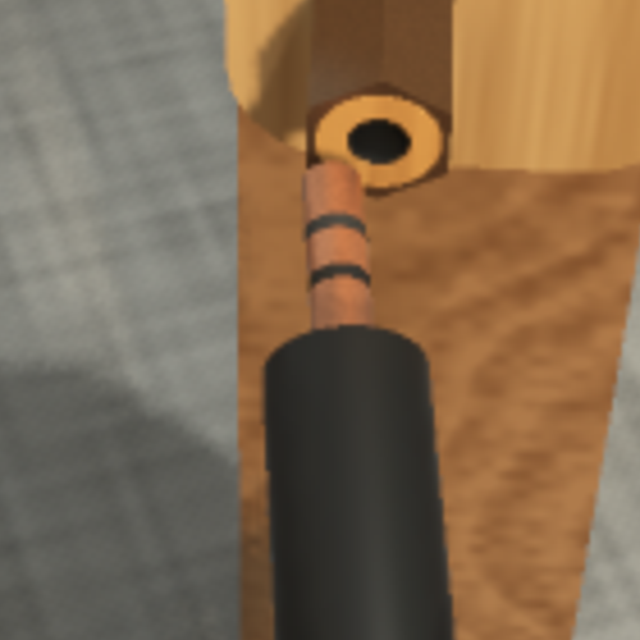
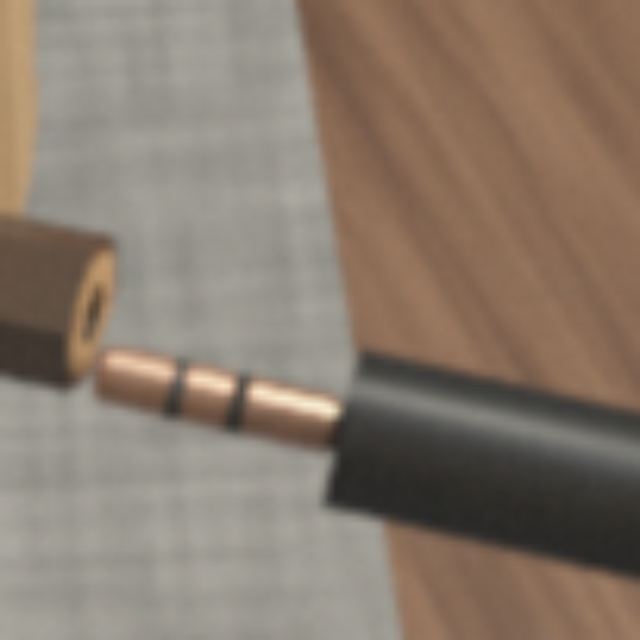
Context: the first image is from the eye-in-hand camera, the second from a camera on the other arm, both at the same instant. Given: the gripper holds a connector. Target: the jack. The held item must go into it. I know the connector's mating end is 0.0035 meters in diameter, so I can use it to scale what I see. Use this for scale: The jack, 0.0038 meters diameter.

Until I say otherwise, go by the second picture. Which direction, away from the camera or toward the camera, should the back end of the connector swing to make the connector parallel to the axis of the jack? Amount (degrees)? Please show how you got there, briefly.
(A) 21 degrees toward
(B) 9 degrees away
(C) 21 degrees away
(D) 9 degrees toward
If it were straight, the connector would be seen about 77° from end-on
It's seen about 86° from end-on
Its back end leans 86 - 77 = 9° away from the camera, so its tip points toward the camera
Answer: D
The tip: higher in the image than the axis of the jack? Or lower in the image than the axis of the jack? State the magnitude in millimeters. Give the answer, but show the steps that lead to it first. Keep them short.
Tip at (97, 371), jack at (92, 314)
Gap along the axis ≈ 1.2 mm
Pushed straight in, it lands at (77, 366)
Its miss has a component of 54.2 px down in the image
Scale that way ≈ 17.5 px/mm
Offset = 54.2 / 17.5 = 3.1 mm
Answer: Lower, 3.1 mm
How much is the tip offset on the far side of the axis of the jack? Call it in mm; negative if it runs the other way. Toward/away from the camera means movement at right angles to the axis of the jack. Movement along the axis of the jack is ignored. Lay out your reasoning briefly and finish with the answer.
The second picture: tip at (97, 371), jack at (92, 314)
The first picture: tip at (331, 174), jack at (378, 141)
Let g be the gap along the axis, d the offset away from the second picture's camera, and s the offset downward in the second picture
s ≈ 3.1 mm
In the second picture it looks 1.0 mm out along the axis: 0.97 g + 0.23 d = 1.0
In the first picture it looks -2.7 mm across the axis (right is positive): 0.67 d - 0.74 s = -2.7
Solving: g = 1.2 mm, d = -0.6 mm
Answer: -0.6
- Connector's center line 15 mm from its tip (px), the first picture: (346, 388)
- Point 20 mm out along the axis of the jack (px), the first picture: (370, 406)
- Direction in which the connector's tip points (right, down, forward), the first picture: [-0.10, -0.82, 0.57]
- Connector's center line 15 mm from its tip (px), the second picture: (357, 431)
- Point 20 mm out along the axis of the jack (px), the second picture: (439, 390)
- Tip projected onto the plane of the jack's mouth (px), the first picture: (331, 159)
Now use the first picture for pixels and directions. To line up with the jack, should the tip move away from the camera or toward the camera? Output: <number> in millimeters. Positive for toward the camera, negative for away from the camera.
1.7
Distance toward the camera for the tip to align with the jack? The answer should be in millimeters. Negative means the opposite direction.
1.7
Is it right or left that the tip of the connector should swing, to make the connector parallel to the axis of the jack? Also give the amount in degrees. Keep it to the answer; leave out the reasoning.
Right, 5 degrees
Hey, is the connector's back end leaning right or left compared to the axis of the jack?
Right
